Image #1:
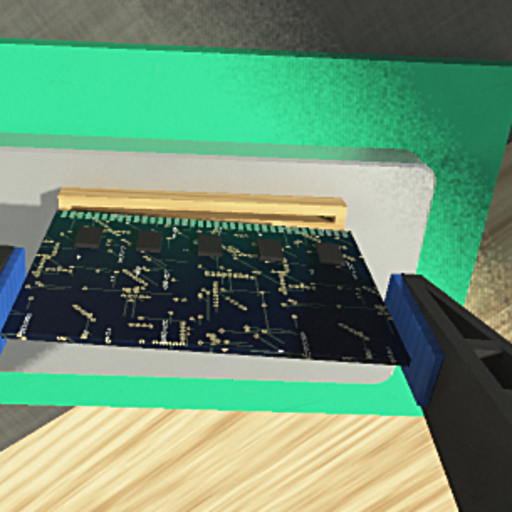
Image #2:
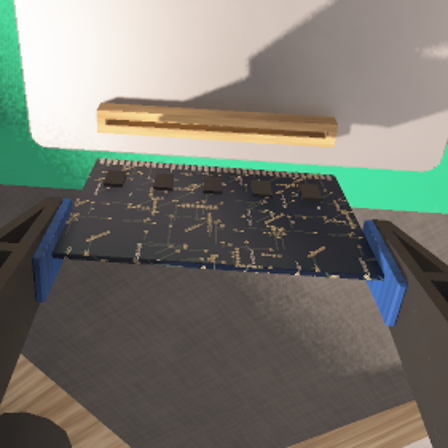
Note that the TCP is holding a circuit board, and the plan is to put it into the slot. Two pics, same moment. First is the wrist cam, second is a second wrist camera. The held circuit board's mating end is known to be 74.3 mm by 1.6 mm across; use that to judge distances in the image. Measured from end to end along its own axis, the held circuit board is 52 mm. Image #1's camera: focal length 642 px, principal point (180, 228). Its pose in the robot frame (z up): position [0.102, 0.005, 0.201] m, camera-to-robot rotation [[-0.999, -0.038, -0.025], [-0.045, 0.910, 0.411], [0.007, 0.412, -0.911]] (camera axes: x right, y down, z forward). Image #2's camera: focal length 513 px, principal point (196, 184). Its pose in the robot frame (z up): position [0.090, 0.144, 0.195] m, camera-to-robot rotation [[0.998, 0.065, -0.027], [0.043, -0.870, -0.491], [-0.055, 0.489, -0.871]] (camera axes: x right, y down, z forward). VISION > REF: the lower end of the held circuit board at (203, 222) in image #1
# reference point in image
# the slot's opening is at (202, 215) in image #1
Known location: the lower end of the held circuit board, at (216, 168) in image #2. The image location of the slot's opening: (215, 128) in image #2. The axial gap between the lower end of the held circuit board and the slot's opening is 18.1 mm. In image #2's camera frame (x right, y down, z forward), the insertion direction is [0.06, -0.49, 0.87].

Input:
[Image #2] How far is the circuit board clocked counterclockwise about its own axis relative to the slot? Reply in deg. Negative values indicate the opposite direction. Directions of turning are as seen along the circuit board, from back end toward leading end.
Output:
-1

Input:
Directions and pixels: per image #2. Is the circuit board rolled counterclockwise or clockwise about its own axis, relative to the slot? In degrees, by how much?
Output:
1° clockwise

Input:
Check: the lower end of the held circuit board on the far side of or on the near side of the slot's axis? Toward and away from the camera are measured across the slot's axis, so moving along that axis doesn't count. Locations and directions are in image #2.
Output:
far side

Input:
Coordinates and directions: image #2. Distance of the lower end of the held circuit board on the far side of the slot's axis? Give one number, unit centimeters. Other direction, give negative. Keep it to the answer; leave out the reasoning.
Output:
+0.56

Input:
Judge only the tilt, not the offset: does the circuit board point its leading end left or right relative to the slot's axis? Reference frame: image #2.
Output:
left

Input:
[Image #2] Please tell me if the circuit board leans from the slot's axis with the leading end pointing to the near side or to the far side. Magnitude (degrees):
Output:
3° to the far side

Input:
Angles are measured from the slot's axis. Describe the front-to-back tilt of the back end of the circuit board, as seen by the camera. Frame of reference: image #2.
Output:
Leaning toward the camera
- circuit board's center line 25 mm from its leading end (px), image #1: (204, 273)
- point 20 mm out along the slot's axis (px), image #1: (206, 246)
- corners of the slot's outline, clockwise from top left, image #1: (73, 206), (330, 216), (329, 223), (74, 213)
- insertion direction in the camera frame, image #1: [-0.01, -0.41, 0.91]
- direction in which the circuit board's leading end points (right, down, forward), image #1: [0.02, -0.45, 0.89]
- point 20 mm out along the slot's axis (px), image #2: (214, 155)
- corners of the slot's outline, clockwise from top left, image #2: (109, 119), (323, 132), (322, 138), (109, 125)
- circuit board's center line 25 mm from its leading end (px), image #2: (217, 208)
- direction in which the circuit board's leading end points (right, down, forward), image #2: [0.02, -0.45, 0.89]
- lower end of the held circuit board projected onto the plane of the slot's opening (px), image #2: (217, 144)
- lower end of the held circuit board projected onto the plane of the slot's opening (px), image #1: (201, 196)

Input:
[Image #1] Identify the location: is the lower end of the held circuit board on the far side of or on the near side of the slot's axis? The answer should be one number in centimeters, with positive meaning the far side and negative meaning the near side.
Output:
-0.56
